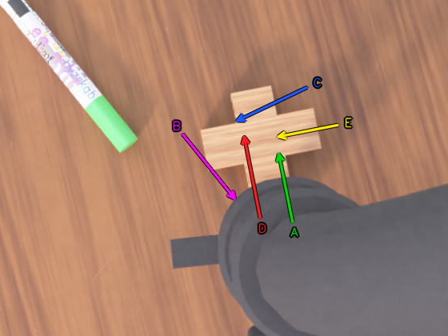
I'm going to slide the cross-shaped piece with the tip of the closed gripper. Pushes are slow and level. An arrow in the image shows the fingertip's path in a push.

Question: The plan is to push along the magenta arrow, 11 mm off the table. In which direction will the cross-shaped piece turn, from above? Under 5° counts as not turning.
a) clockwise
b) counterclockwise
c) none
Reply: b
